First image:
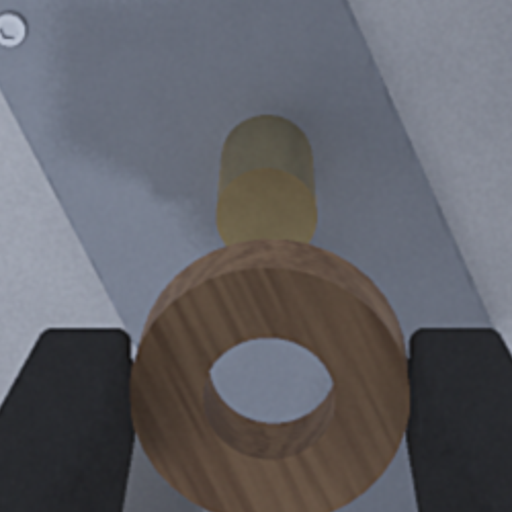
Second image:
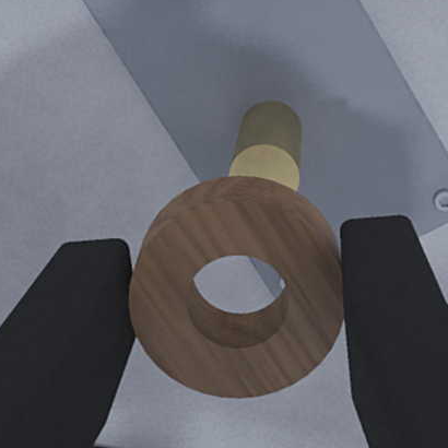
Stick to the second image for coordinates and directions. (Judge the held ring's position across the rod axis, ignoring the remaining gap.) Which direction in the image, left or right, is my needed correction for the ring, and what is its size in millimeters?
Right, 1.5 mm
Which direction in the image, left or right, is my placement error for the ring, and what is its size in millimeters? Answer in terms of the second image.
Left, 1.5 mm
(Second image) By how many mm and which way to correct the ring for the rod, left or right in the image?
1.5 mm right
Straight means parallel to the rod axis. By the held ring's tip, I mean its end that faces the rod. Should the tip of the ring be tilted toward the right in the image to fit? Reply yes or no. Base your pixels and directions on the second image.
yes
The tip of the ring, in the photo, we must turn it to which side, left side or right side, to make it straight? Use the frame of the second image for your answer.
right
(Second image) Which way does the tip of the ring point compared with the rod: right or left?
Left
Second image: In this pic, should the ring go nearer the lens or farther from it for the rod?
Farther
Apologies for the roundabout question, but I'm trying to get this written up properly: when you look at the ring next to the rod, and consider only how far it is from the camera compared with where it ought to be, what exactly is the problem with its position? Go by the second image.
It's too close to the camera
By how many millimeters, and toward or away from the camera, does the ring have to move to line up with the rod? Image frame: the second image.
2.8 mm away from the camera.
